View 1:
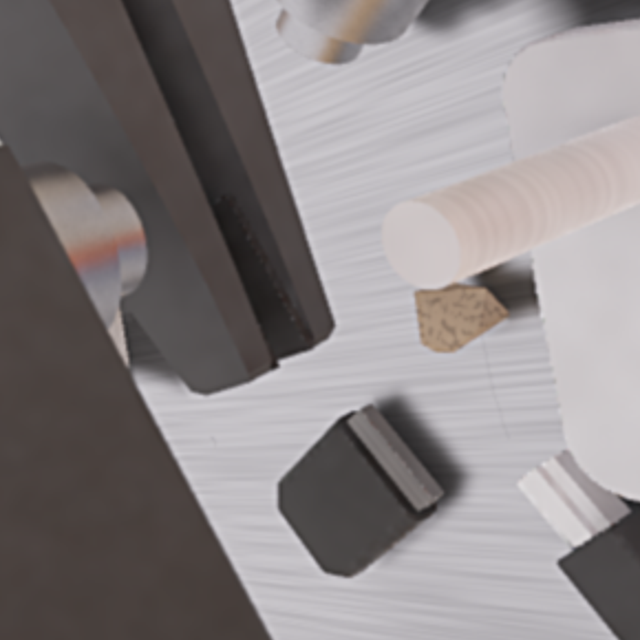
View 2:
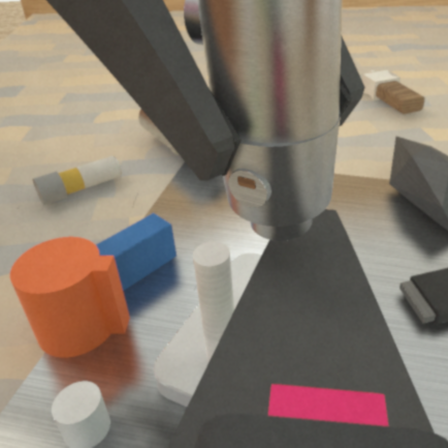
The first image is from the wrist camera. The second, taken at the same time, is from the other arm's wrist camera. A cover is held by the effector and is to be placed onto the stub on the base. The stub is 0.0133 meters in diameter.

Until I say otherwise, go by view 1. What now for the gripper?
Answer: Tilt the cover's tail end 2.2° farther from the camera, pivoting on its leading end. Move the cover 16.7 mm down in the image and 28.0 mm closer to the camera. Then push it straight on.
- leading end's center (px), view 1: (108, 238)
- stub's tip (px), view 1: (419, 245)
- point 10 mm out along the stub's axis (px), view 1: (372, 264)
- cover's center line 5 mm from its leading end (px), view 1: (83, 246)
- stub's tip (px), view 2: (211, 253)
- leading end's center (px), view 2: (281, 220)
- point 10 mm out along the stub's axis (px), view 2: (209, 231)
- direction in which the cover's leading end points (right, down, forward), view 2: [0.02, 0.81, 0.58]
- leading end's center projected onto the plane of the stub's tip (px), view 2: (281, 295)
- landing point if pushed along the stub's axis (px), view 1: (252, 190)

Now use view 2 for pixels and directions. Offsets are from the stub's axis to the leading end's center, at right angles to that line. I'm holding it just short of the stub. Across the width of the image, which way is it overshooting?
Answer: To the right.

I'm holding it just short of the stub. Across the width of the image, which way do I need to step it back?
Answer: To the left.

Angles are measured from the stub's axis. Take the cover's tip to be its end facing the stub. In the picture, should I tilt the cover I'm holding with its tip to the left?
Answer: Yes

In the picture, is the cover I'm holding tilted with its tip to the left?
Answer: No
